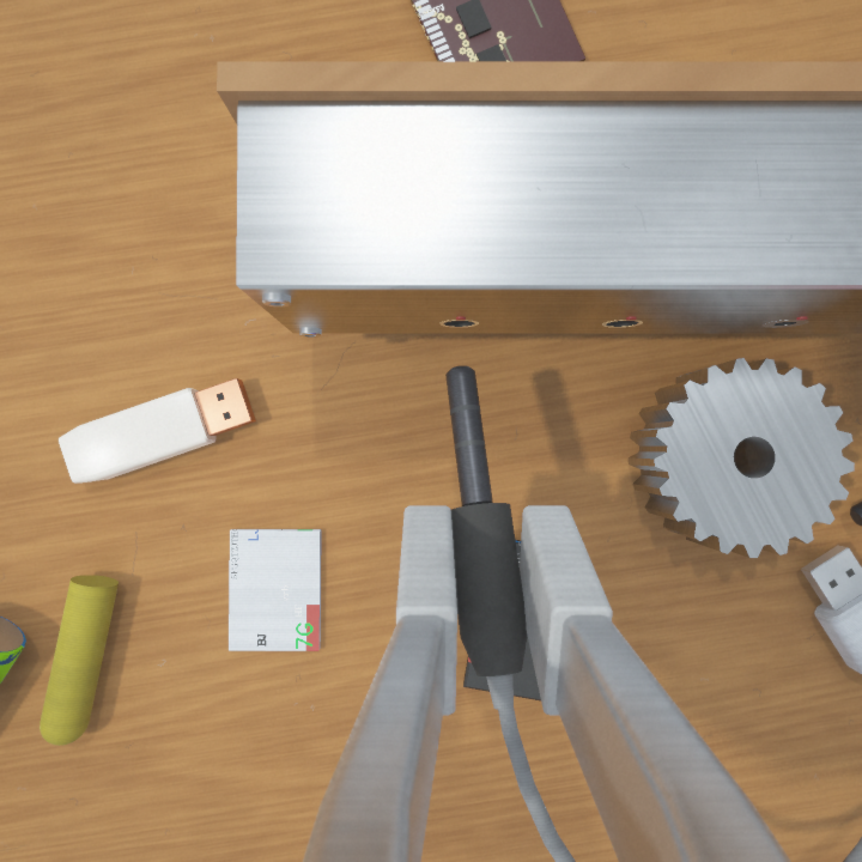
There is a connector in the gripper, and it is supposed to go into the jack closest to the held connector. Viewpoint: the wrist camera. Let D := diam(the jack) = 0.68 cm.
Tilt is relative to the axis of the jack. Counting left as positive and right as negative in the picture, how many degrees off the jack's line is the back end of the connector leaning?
-7°
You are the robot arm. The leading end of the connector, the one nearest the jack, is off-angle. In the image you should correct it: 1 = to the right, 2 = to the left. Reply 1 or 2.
1
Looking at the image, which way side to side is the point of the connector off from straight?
Left
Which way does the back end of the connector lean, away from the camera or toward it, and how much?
Toward the camera, 13 degrees.
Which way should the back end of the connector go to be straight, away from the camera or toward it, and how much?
Away from the camera, 13 degrees.
